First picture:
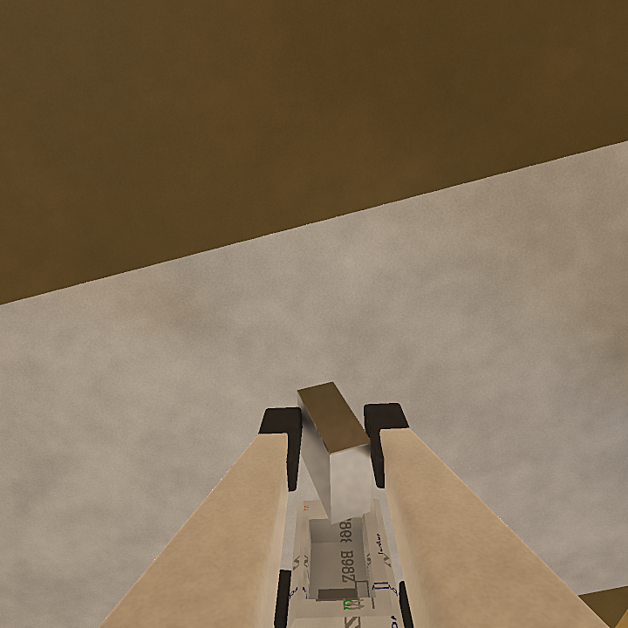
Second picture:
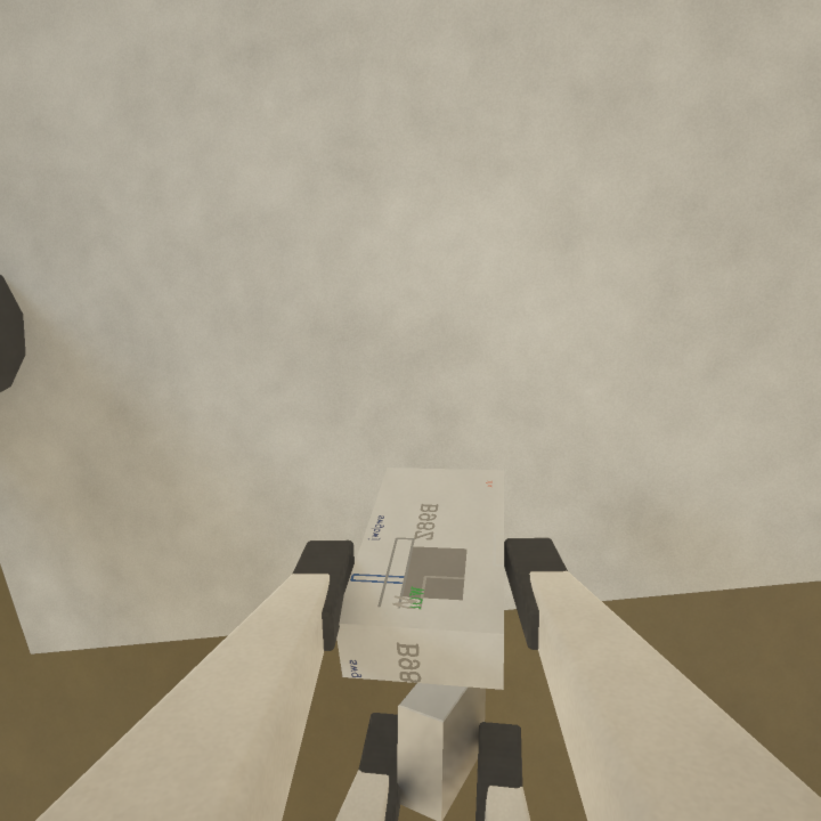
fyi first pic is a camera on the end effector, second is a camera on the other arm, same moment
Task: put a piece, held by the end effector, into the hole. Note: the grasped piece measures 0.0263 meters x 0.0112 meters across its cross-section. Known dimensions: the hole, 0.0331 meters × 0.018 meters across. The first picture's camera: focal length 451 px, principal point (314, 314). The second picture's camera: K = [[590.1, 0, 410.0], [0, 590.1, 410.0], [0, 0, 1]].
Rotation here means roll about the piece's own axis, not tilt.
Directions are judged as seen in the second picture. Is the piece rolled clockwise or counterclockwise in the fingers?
Clockwise

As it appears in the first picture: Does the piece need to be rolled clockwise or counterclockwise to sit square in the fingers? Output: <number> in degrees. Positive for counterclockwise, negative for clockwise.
-19.4

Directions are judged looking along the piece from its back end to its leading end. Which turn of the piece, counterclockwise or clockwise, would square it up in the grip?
Clockwise

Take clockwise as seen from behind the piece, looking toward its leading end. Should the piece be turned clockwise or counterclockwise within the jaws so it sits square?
Clockwise

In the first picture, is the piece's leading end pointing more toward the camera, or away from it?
Away
